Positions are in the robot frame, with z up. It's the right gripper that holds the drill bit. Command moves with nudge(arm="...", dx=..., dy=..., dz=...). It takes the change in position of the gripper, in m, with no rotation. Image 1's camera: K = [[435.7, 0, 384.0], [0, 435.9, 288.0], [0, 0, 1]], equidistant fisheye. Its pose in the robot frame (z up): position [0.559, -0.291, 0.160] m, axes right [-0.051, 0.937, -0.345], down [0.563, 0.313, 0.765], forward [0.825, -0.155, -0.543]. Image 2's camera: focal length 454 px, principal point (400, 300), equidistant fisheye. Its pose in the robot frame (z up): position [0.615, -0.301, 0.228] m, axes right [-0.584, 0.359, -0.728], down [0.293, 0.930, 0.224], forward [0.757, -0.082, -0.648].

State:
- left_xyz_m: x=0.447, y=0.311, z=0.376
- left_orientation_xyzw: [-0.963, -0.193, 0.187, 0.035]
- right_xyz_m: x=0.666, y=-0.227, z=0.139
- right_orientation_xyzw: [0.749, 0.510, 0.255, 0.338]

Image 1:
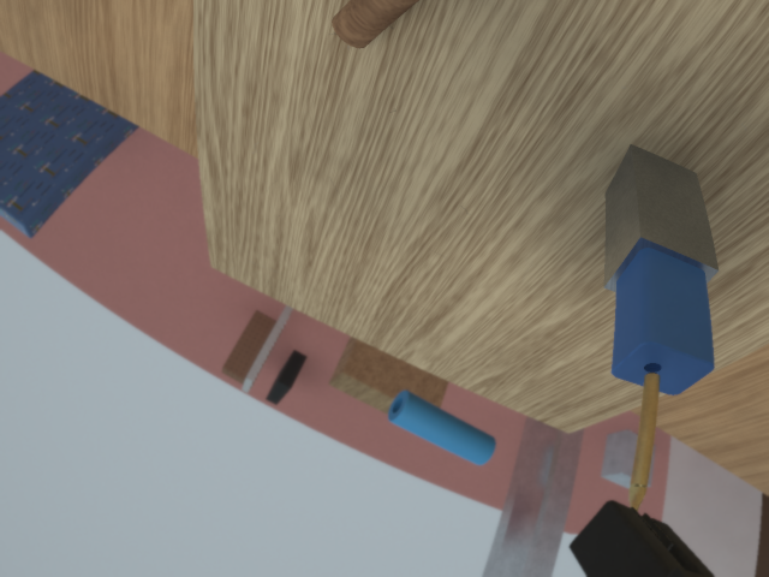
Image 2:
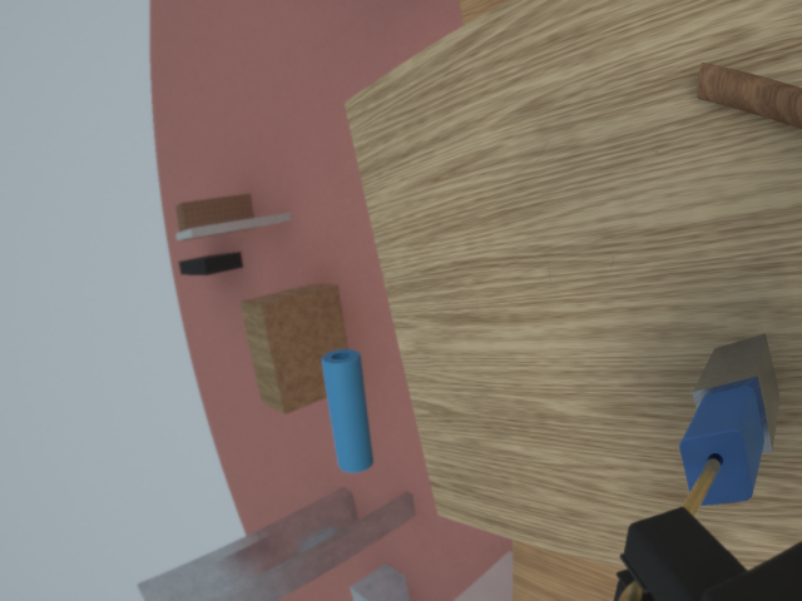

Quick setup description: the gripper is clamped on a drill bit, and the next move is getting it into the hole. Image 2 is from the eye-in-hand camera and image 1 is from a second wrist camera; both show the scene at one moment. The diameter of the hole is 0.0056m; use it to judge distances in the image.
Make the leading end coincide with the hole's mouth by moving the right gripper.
nudge(arm="right", dx=0.000, dy=0.000, dz=-0.003)
